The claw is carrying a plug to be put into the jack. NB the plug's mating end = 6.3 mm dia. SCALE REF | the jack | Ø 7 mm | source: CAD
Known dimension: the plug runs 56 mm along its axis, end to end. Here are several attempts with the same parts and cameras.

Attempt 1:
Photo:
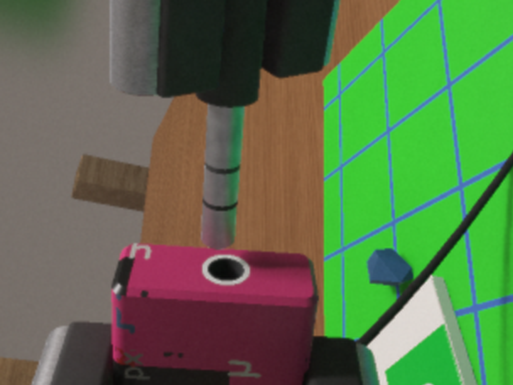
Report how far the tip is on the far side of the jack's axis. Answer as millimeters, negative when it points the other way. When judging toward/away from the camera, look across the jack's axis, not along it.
3.0
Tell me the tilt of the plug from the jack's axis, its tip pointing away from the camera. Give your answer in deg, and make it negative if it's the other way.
0

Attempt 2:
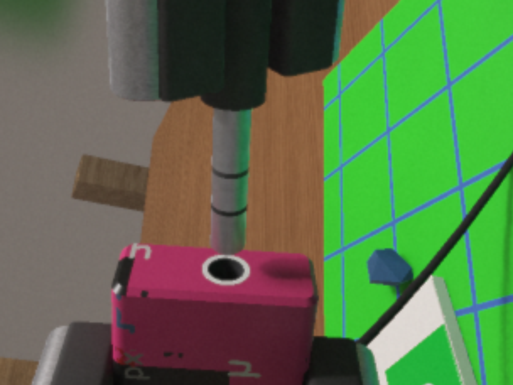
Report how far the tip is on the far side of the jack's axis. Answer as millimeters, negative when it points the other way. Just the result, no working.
0.0
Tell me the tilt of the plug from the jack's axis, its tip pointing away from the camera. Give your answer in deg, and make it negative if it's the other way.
1

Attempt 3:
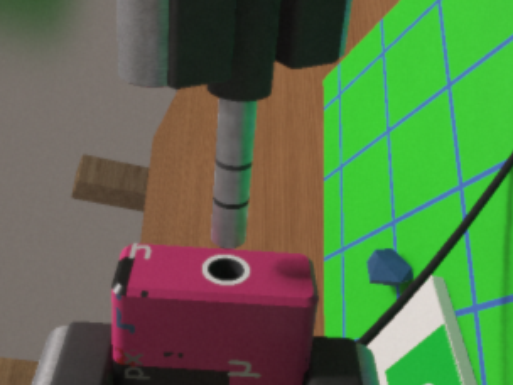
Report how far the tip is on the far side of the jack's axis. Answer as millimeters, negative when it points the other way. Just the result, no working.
0.0
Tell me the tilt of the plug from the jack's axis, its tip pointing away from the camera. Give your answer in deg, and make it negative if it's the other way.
0

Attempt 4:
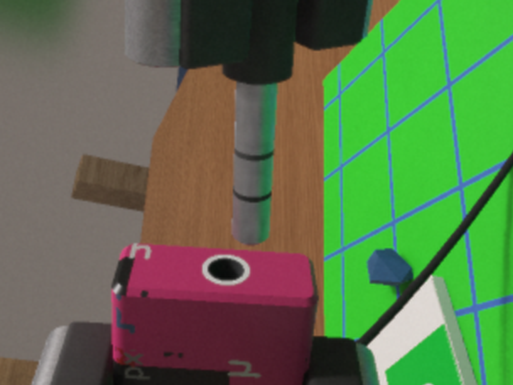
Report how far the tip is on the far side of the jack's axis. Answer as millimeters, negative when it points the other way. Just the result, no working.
-5.7

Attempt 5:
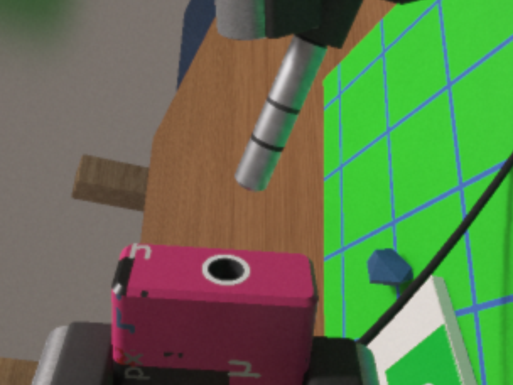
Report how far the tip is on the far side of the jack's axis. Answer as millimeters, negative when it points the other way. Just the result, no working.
6.1
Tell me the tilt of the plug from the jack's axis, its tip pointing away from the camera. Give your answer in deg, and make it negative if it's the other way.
-7

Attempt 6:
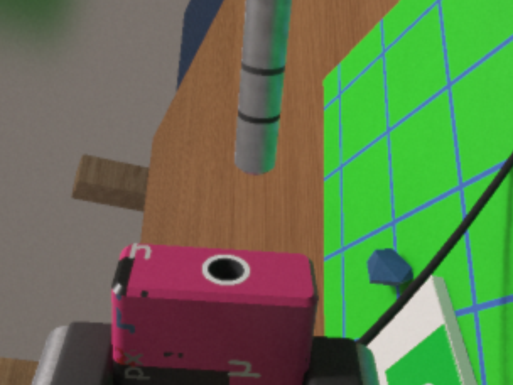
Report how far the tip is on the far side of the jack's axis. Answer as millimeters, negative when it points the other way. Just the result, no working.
-9.1
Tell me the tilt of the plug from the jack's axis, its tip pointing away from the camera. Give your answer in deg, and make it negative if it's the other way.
0

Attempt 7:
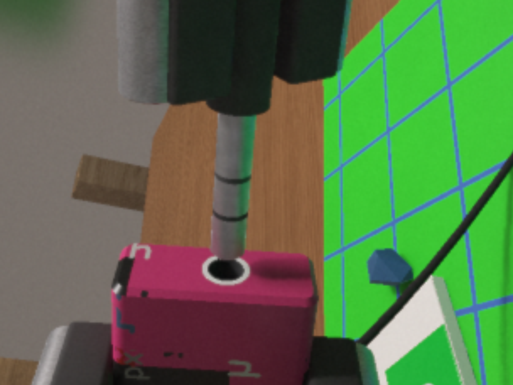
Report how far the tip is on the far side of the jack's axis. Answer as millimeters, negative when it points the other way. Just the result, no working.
0.0
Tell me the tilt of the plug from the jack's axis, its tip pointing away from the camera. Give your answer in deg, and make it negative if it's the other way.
0

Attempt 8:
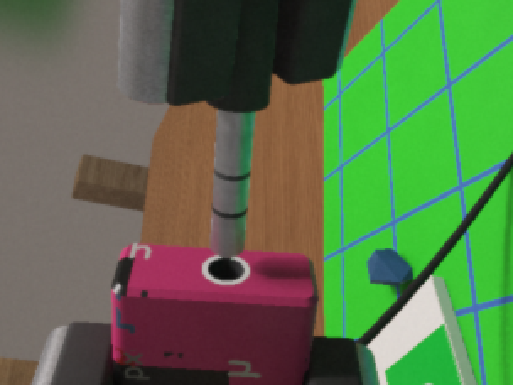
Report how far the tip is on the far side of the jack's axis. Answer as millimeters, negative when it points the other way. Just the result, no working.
0.2
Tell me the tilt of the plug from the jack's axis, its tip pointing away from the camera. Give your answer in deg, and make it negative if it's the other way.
0
